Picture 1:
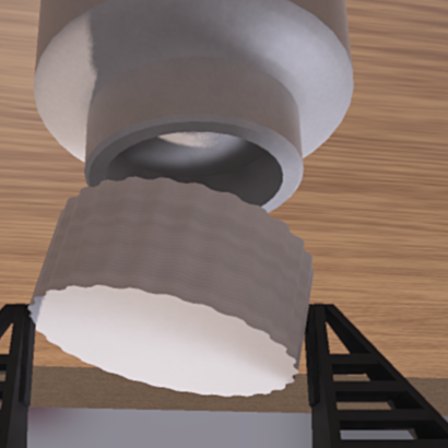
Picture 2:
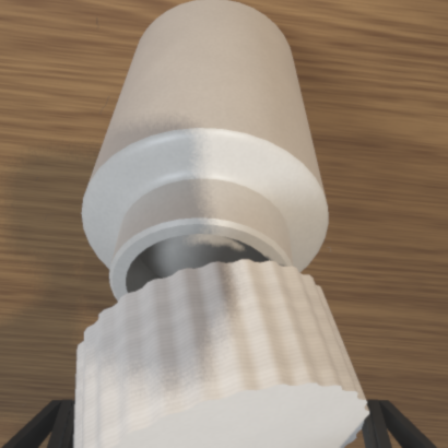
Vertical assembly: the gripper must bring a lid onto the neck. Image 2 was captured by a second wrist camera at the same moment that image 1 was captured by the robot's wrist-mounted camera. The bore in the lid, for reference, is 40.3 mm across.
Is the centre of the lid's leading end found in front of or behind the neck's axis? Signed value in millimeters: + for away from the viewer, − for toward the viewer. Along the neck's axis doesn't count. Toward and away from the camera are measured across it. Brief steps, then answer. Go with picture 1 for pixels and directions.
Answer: Picture 1: leading end at [184, 255], neck at [193, 183]
Picture 2: leading end at [207, 337], neck at [202, 286]
Let g be the gap along the axis, d the offset away from picture 1's camera, and s the offset to the right in picture 1
s ≈ -1.7 mm
In picture 1 it looks 12.4 mm out along the axis: 0.87 g + 0.5 d = 12.4
In picture 2 it looks 8.4 mm out along the axis: 0.82 g - 0.57 d + 0.05 s = 8.4
Solving: g = 12.5 mm, d = 3.1 mm
Final answer: +3.1

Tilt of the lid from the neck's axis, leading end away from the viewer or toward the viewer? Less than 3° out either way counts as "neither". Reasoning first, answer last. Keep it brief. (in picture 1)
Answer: If it were straight, the lid would be seen about 66° from end-on
It's seen about 62° from end-on
Its rear end leans 66 - 62 = 4° toward the viewer, so its leading end points away from the viewer
Final answer: Away

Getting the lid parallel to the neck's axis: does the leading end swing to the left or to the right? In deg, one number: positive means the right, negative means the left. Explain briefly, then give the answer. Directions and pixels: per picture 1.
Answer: Leading end at [184, 255]
10 mm back along its center line: [172, 305]
If it were straight, that would be at [184, 308]
The difference has a component of 12.6 px to the left
At about 5.79 px/mm, that's 12.6 / 5.79 = 2.2 mm
Its rear end leans asin(2.2 / 10) = 13° that way, so its leading end points to the right
Final answer: -13

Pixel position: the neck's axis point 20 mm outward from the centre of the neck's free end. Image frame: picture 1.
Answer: [194, 288]

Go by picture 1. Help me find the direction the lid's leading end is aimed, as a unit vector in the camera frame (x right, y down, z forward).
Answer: [0.22, -0.90, 0.37]

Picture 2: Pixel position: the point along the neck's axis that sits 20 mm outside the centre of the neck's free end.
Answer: [196, 392]

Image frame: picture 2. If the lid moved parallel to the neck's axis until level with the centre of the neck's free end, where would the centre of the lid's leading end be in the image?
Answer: [209, 276]

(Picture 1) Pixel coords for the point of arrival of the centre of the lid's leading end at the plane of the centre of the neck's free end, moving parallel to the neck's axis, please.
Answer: [184, 192]

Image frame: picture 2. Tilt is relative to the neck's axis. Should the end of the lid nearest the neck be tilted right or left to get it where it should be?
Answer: right

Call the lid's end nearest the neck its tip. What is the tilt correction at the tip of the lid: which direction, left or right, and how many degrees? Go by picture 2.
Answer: Right, 13°
